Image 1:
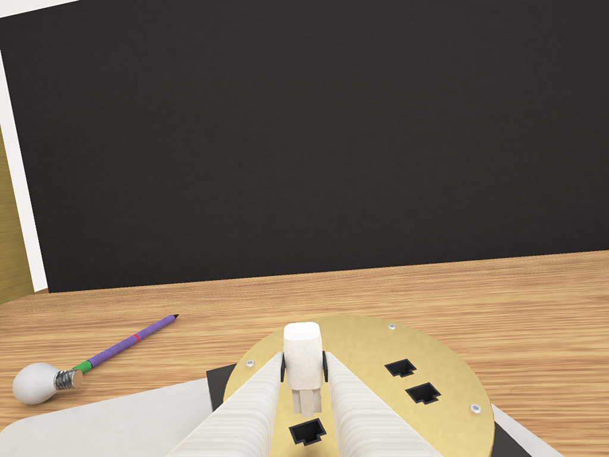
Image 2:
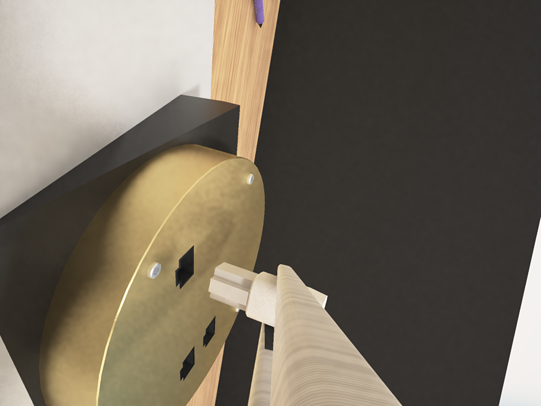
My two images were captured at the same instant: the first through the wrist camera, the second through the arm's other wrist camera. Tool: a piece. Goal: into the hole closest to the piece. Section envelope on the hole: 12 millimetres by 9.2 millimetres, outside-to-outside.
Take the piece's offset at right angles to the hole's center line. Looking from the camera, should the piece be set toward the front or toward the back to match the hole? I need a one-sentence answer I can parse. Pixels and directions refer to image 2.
It should be set toward the front.

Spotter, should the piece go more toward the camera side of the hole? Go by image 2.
Yes

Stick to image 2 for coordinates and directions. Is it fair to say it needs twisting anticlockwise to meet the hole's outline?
Yes

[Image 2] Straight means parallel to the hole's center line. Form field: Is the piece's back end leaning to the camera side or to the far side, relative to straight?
The back end leans 2° to the camera side.

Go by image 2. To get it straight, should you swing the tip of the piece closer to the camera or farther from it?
closer

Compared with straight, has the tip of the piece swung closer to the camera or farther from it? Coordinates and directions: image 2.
farther
